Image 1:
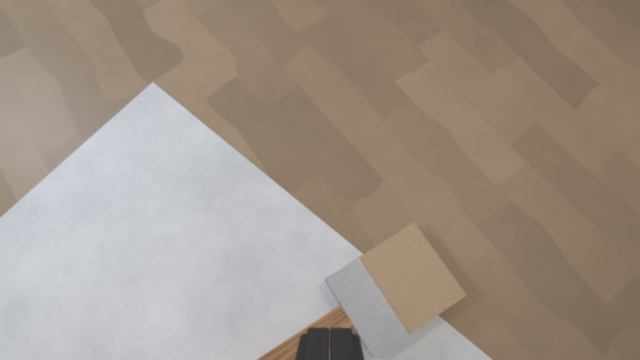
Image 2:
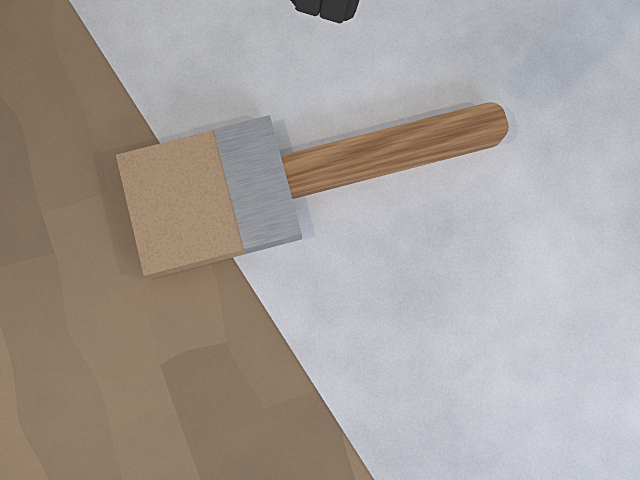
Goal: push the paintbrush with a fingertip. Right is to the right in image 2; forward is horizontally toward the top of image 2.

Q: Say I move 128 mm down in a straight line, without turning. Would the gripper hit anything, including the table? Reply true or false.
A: false
